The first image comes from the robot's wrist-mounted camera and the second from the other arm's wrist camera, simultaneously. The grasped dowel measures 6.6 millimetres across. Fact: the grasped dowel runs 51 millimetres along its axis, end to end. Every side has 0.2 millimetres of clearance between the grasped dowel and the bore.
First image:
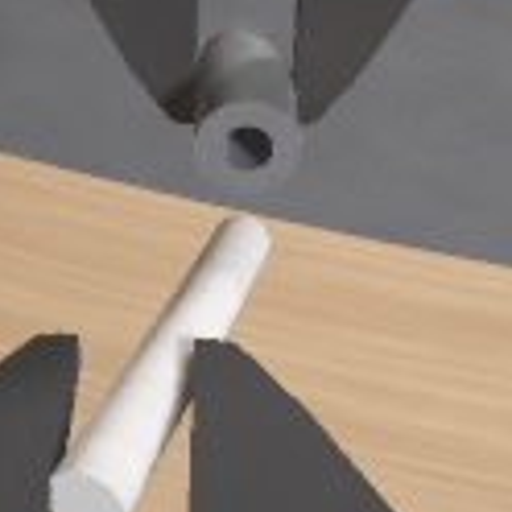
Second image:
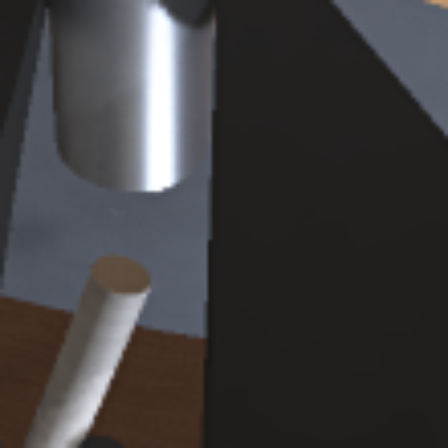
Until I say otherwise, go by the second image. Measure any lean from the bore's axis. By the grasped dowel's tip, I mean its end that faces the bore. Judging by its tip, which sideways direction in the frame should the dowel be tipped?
Left

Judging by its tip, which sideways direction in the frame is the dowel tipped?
Right

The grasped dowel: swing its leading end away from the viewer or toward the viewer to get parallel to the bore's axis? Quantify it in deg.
9° toward

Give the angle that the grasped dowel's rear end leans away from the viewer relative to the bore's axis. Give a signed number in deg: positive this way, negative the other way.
-9
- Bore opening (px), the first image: [247, 148]
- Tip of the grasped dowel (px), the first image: [241, 240]
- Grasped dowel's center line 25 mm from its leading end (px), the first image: [180, 345]
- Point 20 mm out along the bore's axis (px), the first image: [251, 232]
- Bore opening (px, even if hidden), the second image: [132, 138]
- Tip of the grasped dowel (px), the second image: [121, 275]
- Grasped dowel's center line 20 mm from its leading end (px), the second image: [78, 382]
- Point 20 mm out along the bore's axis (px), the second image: [133, 264]
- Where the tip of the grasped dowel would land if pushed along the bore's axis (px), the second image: [119, 139]
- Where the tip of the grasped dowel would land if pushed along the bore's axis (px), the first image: [238, 147]
